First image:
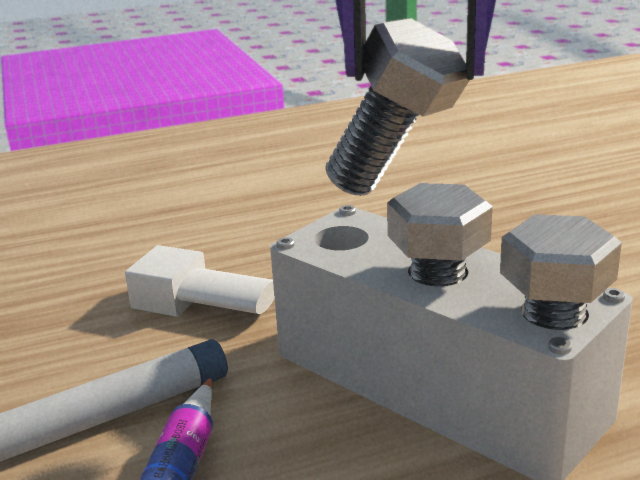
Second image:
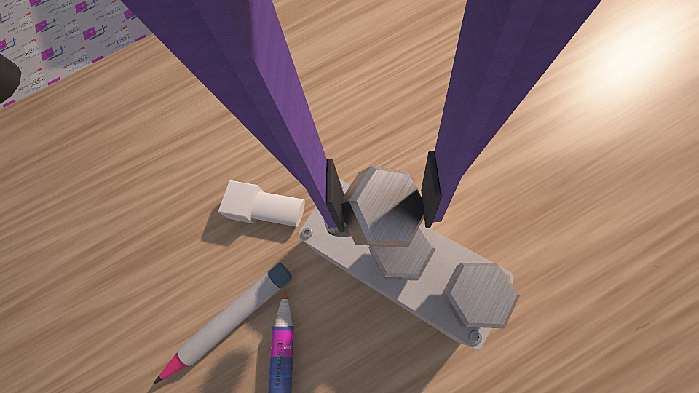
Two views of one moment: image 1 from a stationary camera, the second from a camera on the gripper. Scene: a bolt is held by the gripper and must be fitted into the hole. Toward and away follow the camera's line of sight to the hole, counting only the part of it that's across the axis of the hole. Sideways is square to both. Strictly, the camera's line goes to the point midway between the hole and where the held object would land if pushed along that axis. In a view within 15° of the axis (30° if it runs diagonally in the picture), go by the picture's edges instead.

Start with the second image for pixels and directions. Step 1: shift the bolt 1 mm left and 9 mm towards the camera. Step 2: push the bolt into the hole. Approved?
No. That move goes the wrong way. Swing the bolt's top 21° left and 23° away from the camera, pivoting on its tip. Shift the bolt 1 mm left and 9 mm away from the camera. Then slide it straight in.
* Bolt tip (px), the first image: (348, 178)
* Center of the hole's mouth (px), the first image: (341, 237)
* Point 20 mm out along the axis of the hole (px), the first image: (339, 190)
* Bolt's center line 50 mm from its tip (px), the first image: (413, 68)
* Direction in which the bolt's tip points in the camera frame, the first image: [-0.40, 0.68, 0.61]
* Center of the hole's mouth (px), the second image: (339, 220)
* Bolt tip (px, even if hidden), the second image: (340, 219)
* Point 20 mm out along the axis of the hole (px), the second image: (334, 211)
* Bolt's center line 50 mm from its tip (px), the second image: (382, 208)
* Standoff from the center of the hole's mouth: 29 mm
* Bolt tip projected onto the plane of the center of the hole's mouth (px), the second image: (346, 232)
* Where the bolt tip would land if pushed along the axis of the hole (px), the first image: (351, 247)

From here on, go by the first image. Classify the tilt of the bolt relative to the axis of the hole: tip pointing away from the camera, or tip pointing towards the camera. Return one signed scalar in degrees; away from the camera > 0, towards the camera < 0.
16

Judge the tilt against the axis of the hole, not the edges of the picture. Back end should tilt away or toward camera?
away
